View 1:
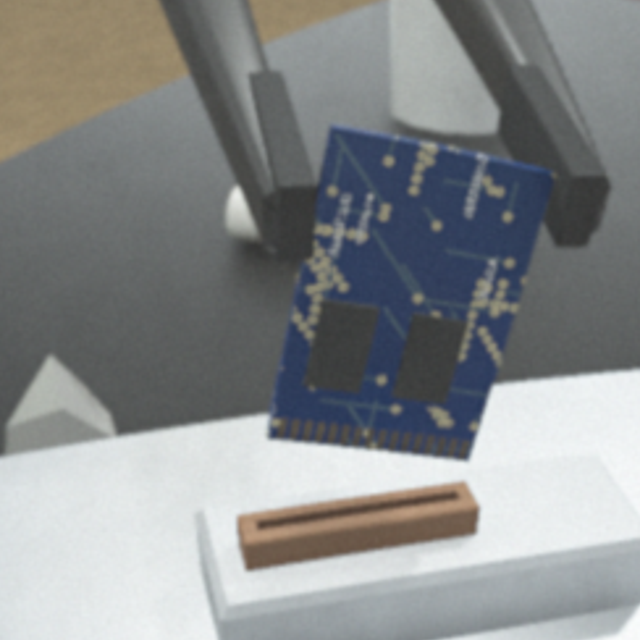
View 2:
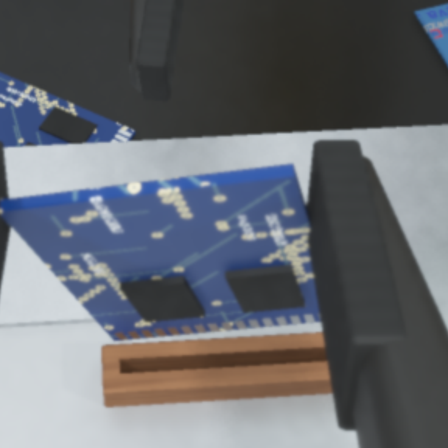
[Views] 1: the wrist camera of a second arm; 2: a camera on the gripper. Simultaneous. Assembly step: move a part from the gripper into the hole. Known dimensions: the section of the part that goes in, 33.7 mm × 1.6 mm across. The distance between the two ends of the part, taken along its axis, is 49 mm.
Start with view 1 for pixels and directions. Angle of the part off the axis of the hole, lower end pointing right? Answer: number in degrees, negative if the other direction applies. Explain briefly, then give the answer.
Lower end at (370, 449)
30 mm back along its center line: (416, 269)
If it were straight, that would be at (375, 278)
The difference has a component of 42.2 px right
At about 7.01 px/mm, that's 42.2 / 7.01 = 6.0 mm
Its tail end leans asin(6.0 / 30) = 12° that way, so its lower end points left
Answer: -12
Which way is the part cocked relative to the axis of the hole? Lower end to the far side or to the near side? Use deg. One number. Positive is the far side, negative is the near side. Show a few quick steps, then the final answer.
If it were straight, the part would be seen about 54° from end-on
It's seen about 66° from end-on
Its tail end leans 66 - 54 = 12° to the far side, so its lower end points to the near side
Answer: -12
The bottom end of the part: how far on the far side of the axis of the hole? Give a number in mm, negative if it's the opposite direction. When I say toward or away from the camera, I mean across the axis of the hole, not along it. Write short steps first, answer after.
View 1: lower end at (370, 449), hole at (359, 509)
View 2: lower end at (224, 326), hole at (229, 359)
Let g be the gap along the axis, d the offset away from view 1's camera, and s the offset to the right in view 1
s ≈ 1.4 mm
In view 1 it looks 9.6 mm out along the axis: 0.77 g + 0.63 d = 9.6
In view 2 it looks 4.7 mm out along the axis: 0.42 g - 0.9 d + 0.07 s = 4.7
Solving: g = 12.1 mm, d = 0.5 mm
Answer: 0.5
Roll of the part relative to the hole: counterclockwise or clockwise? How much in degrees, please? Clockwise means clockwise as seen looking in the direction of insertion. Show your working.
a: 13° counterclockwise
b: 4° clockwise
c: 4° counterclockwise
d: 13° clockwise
Across its lower end, its midline runs from (265, 438) to (467, 460)
Matched to the hole, that would run from (266, 441) to (465, 457)
So it's rolled about 4° clockwise
Answer: b
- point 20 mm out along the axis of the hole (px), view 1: (362, 408)
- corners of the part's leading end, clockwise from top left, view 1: (264, 435), (466, 458), (469, 463), (266, 440)
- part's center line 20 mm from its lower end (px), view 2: (196, 279)
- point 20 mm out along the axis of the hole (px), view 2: (236, 299)
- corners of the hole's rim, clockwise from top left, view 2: (119, 359), (337, 346), (340, 360), (119, 373)
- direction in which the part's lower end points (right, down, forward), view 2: [0.24, 0.49, 0.84]
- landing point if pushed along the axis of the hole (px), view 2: (220, 361)
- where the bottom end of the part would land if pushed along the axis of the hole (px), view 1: (367, 507)
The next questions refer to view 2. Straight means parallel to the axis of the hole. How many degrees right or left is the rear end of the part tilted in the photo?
12° left.
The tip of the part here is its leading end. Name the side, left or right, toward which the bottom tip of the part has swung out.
right
